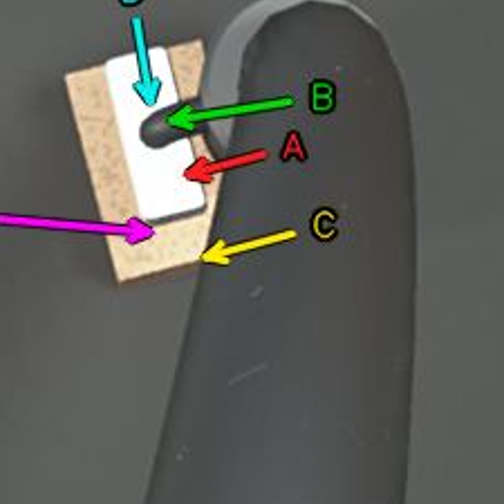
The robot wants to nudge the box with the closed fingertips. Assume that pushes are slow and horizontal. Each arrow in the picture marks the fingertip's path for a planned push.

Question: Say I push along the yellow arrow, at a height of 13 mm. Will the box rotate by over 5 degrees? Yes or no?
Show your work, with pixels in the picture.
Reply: The push goes from (292, 233) to (206, 256).
In the picture, it goes mostly left.
The center of mass is at (158, 171). Projected to the push's height, it's at (158, 179).
The push's line passes below the center of mass.
Pushing left, below the center of mass, turns it clockwise.
Answer: Yes
